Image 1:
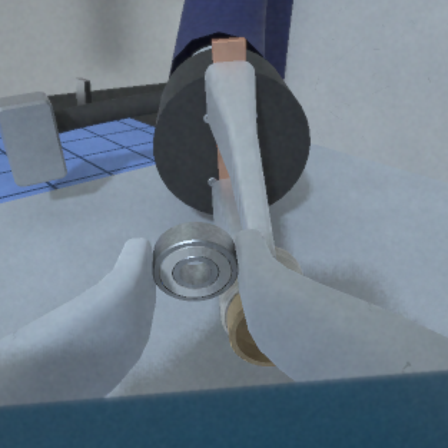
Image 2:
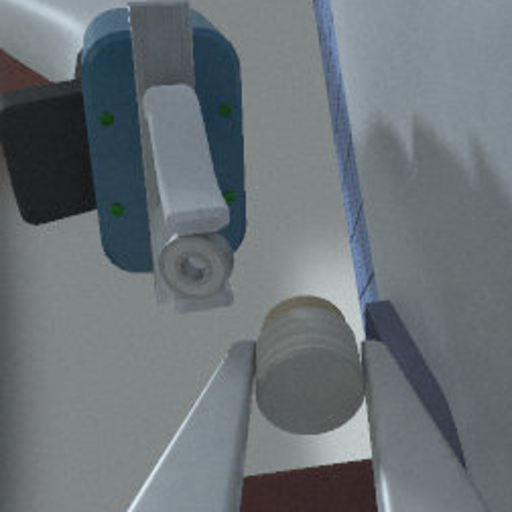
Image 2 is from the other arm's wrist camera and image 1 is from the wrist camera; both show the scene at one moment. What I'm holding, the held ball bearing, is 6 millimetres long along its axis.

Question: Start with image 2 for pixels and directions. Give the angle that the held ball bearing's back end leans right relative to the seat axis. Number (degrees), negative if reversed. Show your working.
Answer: Leading end at [193, 268]
10 mm back along its center line: [204, 249]
If it were straight, that would be at [196, 249]
The difference has a component of 7.9 px right
At about 3.81 px/mm, that's 7.9 / 3.81 = 2.1 mm
Its back end leans asin(2.1 / 10) = 12° that way, so its leading end points left
So: 12
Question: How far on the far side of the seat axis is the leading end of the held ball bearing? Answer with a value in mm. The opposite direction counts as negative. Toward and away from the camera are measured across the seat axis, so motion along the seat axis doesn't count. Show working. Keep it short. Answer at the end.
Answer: Image 2: leading end at [193, 268], seat at [304, 331]
Image 1: leading end at [194, 253], seat at [272, 334]
Let g be the gap along the axis, d the offset away from image 2's camera, and s the offset to the right in image 2
s ≈ -28.3 mm
In image 2 it looks 18.4 mm out along the axis: 0.59 g - 0.8 d - 0.11 s = 18.4
In image 1 it looks -19.8 mm out along the axis: 0.67 g + 0.1 d + 0.73 s = -19.8
Solving: g = 3.7 mm, d = -16.4 mm
So: -16.4
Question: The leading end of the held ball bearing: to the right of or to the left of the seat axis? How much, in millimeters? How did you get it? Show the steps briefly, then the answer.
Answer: Leading end at [193, 268], seat at [304, 331]
Gap along the axis ≈ 3.8 mm
Pushed straight in, it lands at [192, 276]
Its miss has a component of 112.3 px left
Scale that way ≈ 3.97 px/mm
Offset = 112.3 / 3.97 = 28.3 mm
So: left, 28.3 mm
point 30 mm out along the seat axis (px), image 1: [296, 442]
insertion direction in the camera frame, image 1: [-0.02, -0.41, 0.91]
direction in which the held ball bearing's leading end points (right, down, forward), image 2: [-0.13, 0.36, -0.92]
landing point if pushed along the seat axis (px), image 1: [194, 244]
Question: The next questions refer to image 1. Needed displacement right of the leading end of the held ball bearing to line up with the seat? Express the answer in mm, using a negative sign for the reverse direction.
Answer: 15.6
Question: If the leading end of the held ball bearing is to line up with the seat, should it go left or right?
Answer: right
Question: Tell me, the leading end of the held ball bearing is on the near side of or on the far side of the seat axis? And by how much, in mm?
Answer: near side, 28.8 mm
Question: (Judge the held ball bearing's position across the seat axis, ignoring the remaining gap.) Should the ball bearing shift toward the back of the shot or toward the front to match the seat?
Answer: Toward the back
